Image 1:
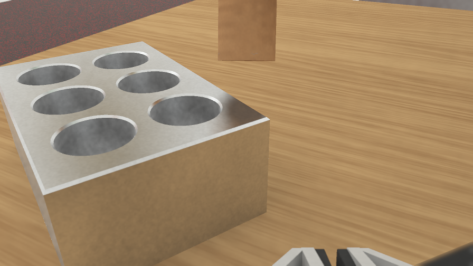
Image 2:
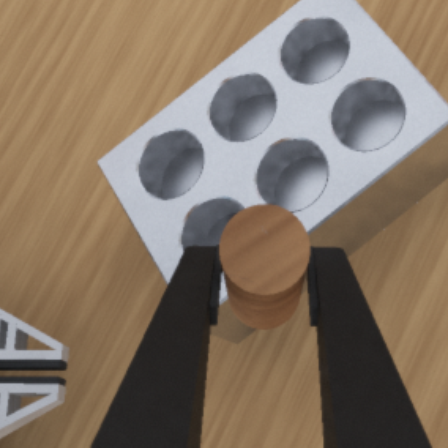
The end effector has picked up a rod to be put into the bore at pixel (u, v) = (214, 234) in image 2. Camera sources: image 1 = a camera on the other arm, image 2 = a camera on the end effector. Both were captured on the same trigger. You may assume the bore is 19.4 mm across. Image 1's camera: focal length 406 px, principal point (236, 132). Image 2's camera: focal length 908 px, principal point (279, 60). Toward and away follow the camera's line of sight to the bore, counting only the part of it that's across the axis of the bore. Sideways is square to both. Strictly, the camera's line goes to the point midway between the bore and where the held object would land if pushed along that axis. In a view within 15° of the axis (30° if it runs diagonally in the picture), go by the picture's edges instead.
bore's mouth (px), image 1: (185, 108)
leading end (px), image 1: (246, 60)
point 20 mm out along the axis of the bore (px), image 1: (179, 36)
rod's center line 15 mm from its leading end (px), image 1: (247, 9)
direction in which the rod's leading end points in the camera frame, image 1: [-0.01, 0.99, 0.16]
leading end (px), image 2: (264, 291)
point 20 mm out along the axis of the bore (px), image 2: (182, 214)
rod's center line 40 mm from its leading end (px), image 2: (264, 256)
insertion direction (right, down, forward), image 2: [0.33, 0.40, 0.86]
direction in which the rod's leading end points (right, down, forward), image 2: [-0.02, 0.41, 0.91]
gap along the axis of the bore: 7.8 mm
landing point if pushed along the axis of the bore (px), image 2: (275, 297)
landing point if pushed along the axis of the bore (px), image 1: (246, 84)
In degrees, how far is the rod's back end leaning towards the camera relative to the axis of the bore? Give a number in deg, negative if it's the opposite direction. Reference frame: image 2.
18
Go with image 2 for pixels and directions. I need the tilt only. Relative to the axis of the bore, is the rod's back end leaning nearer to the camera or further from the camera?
nearer
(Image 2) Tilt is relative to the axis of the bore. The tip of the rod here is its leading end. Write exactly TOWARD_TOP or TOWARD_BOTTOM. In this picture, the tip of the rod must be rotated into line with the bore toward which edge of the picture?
TOWARD_TOP
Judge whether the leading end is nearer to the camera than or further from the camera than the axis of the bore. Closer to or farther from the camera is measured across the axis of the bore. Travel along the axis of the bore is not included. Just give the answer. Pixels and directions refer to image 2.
nearer
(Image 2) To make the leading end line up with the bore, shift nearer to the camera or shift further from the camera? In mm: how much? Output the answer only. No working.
further, 22.9 mm
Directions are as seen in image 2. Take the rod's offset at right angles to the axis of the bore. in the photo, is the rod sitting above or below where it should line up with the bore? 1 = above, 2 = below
2
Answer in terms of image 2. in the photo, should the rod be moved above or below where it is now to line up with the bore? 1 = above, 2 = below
1
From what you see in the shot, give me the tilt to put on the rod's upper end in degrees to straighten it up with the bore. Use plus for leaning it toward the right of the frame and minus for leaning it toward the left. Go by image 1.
-2°
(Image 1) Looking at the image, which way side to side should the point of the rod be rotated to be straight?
Right
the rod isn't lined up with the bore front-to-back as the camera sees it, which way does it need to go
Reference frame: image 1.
forward, toward the camera
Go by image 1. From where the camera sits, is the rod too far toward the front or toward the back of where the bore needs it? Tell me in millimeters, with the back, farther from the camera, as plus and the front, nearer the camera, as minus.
+15.5 mm
